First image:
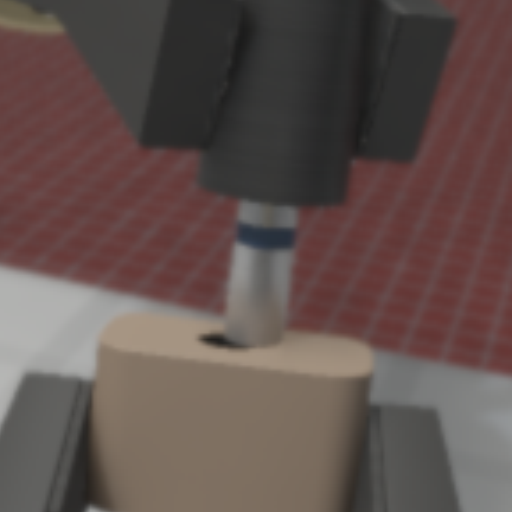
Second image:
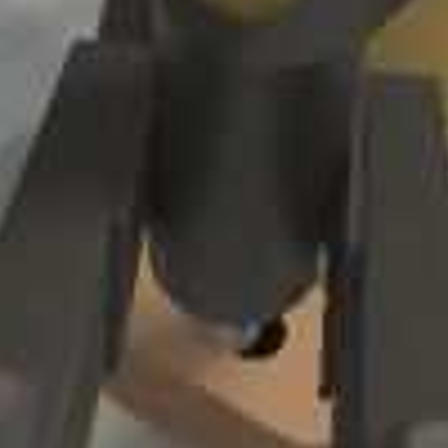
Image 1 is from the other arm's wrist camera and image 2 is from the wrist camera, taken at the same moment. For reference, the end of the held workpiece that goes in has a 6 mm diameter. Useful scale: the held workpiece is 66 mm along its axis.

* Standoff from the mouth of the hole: 0.3 mm
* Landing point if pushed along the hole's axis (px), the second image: (225, 328)
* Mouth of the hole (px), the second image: (254, 331)
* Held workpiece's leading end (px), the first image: (252, 339)

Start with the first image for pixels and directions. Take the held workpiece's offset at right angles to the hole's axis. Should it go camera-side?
Yes.

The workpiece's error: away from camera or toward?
Away from the camera.
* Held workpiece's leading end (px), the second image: (225, 327)
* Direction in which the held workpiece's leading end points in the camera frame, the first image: [-0.10, 0.98, 0.19]
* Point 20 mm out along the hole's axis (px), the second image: (269, 233)
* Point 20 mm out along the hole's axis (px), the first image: (248, 143)
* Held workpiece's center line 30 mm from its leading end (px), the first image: (289, 42)

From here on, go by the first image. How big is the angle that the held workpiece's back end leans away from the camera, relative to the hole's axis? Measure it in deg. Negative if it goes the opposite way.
-2

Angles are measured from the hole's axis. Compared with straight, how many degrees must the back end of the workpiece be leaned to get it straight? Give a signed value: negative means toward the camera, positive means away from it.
+2°

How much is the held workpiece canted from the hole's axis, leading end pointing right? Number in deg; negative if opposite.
-1
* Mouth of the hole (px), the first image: (227, 341)
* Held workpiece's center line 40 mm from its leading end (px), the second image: (254, 85)
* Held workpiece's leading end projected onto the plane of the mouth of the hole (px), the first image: (252, 341)
